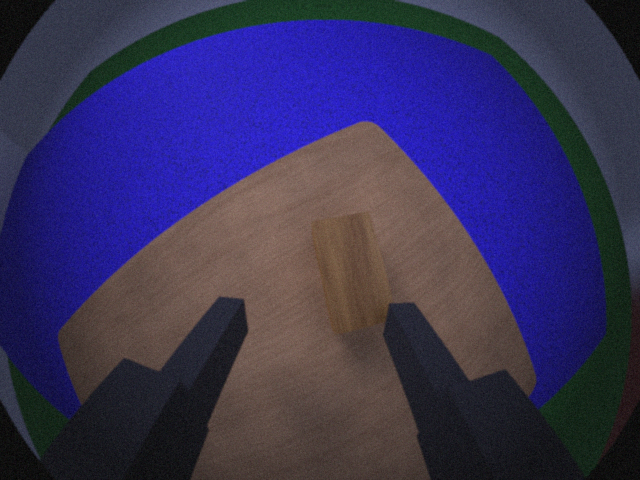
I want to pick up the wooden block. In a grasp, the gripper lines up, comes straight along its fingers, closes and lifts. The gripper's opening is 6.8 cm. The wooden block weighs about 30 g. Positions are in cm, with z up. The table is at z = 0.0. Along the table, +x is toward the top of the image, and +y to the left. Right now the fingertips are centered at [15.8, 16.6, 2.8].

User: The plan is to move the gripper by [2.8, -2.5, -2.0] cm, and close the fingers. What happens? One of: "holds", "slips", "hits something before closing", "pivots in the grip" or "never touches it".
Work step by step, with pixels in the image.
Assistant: Open fingertips: [300, 265] and [412, 267]
Their height above the table: 0.9 cm
Way in: clear.
The fingers overlap it by 2.6 cm from their tips.
Width at the pads: 3.5 cm
Once gripped, the pads press on it head-on.
Weight: about 30 g
Center of mass: [350, 273]
The pads can hold that.
Answer: holds
